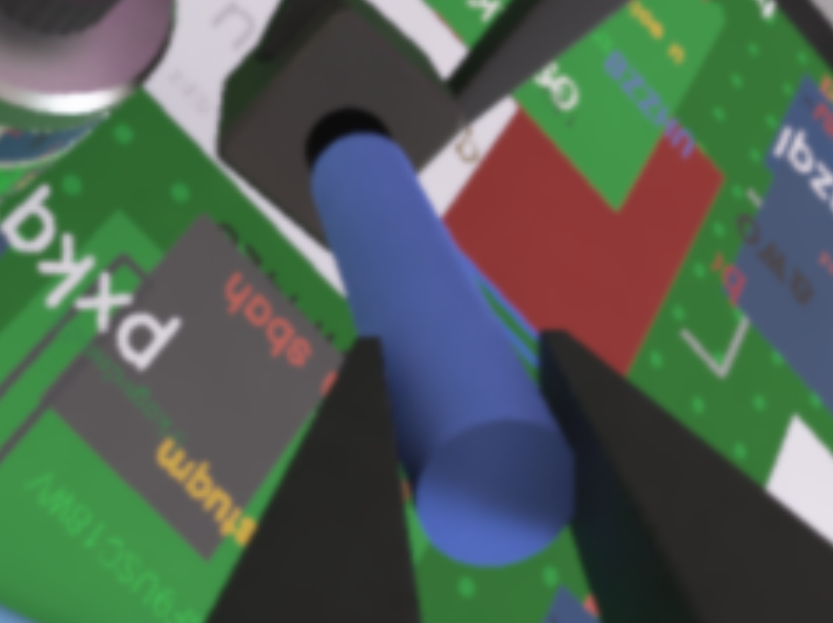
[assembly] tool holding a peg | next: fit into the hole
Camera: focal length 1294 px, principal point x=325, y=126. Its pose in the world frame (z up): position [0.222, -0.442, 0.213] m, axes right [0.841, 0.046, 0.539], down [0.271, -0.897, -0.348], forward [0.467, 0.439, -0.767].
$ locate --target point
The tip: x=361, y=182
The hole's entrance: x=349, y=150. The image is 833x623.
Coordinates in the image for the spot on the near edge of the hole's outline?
x=338, y=108
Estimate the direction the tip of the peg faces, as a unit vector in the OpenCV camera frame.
[-0.12, -0.30, 0.95]
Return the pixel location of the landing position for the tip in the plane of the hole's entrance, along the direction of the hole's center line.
x=348, y=130
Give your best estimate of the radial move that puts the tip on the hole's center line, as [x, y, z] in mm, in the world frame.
[1.4, -2.6, -1.8]
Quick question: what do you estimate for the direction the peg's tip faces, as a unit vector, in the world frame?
[0.26, 0.68, -0.69]
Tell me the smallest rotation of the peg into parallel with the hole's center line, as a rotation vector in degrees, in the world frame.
[-1, -3, -4]
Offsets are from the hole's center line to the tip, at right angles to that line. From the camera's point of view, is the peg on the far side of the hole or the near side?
The near side
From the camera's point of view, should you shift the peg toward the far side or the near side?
The far side
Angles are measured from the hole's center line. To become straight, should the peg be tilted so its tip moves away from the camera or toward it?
It should be tilted so its tip moves away from the camera.
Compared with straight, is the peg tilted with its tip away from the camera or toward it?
It's tilted with its tip toward the camera.
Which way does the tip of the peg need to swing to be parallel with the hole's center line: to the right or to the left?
Right
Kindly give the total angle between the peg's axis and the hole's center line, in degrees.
5
